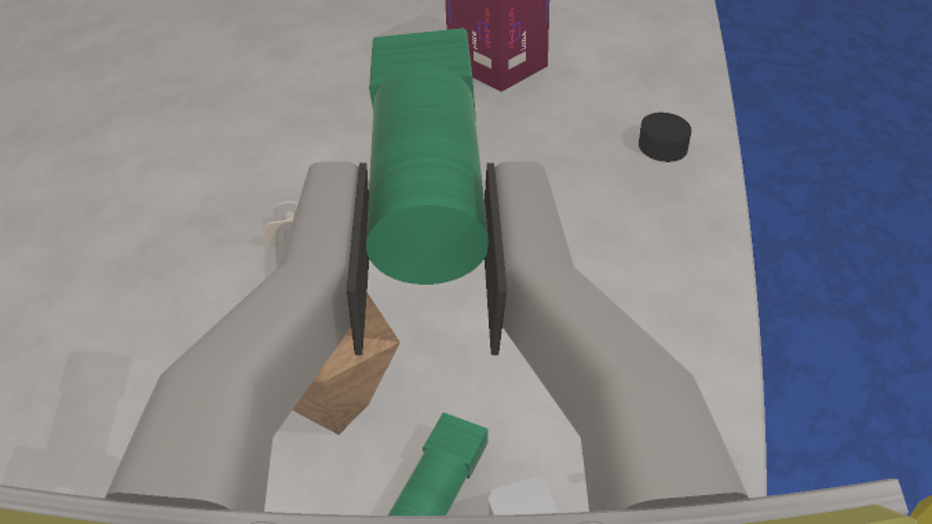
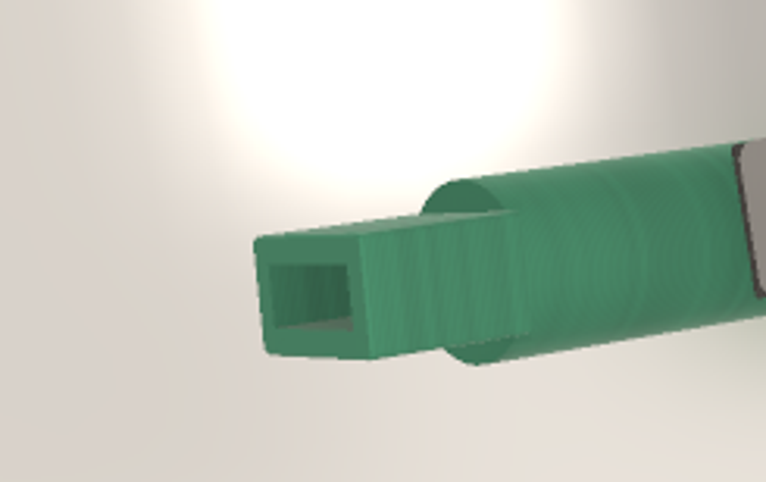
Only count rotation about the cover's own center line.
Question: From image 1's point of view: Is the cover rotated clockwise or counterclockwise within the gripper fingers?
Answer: Counterclockwise

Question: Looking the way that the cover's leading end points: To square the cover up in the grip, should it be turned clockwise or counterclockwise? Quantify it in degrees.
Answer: Clockwise, 6°
